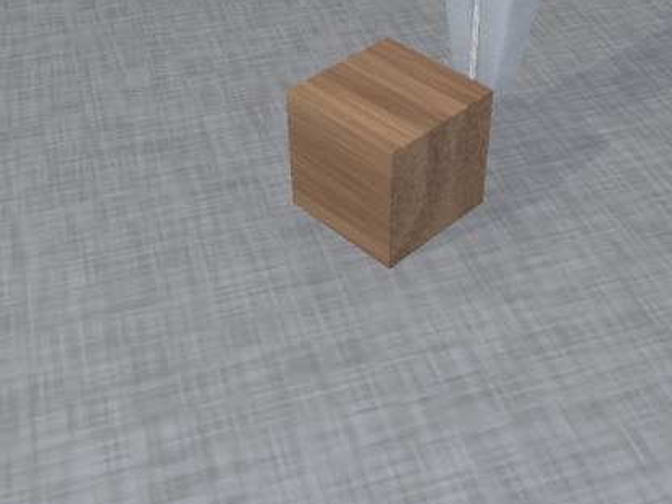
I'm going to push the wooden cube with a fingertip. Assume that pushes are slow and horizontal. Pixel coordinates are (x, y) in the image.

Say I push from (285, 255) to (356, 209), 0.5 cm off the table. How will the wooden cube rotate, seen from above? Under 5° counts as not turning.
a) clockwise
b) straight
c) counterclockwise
b

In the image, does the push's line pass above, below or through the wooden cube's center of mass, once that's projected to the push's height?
Through it

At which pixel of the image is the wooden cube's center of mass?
(388, 149)

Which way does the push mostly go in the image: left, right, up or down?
right
